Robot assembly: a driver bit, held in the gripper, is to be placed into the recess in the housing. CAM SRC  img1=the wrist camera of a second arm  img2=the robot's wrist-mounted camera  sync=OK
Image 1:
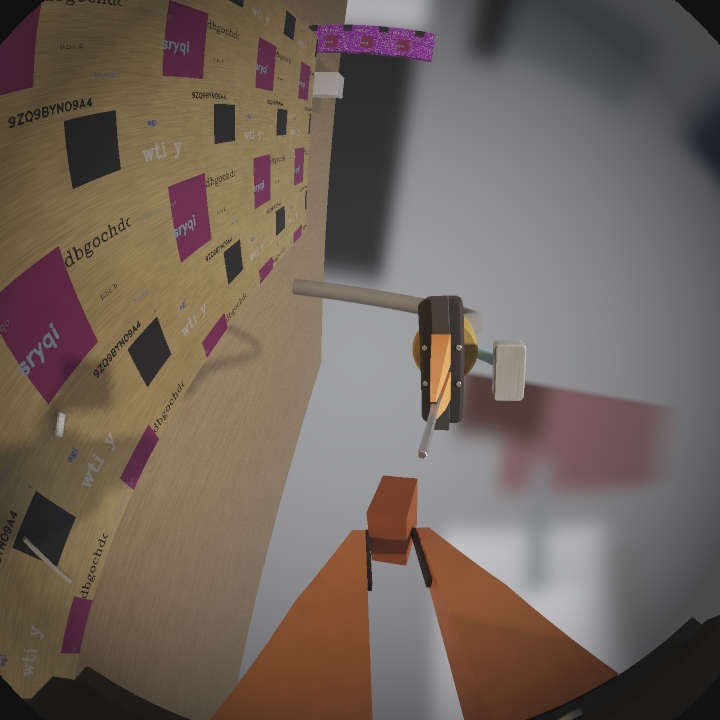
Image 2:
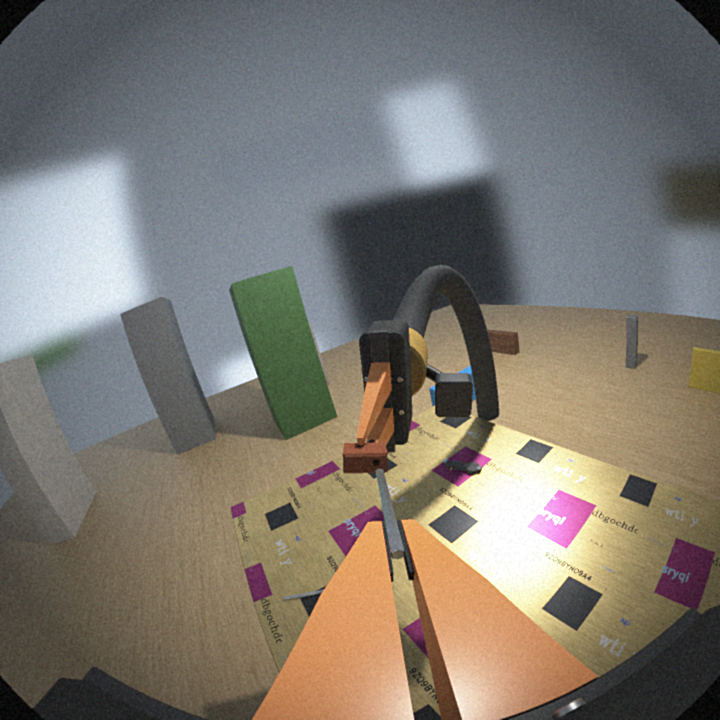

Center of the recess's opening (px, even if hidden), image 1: [403, 488]
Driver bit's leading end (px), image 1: [422, 455]
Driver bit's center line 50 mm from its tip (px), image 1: [434, 409]
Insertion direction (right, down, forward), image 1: [-0.32, 0.27, -0.91]
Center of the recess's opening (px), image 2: [376, 462]
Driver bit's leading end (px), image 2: [379, 472]
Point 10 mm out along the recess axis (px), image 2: [377, 468]
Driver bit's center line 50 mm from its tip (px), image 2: [390, 518]
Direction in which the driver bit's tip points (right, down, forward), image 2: [-0.02, -0.01, 1.00]
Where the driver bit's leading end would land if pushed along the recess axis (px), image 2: [376, 456]
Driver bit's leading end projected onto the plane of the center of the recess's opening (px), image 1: [413, 488]
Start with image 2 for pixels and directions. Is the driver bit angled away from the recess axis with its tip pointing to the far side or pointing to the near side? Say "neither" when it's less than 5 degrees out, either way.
neither
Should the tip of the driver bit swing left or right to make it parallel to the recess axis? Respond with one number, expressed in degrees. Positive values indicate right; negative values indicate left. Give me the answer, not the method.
+1
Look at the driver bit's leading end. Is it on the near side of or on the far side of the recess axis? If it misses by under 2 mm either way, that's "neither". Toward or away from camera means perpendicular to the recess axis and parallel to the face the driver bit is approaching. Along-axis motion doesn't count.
Near side
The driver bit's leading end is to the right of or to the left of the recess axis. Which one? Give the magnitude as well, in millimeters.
Right, 1 mm
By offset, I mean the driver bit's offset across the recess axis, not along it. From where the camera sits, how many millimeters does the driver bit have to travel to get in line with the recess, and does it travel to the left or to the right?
1 mm, to the left
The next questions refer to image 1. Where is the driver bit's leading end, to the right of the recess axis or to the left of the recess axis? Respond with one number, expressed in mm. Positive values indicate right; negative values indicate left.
+4
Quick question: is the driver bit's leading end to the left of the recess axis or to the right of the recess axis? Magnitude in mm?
Right, 4 mm
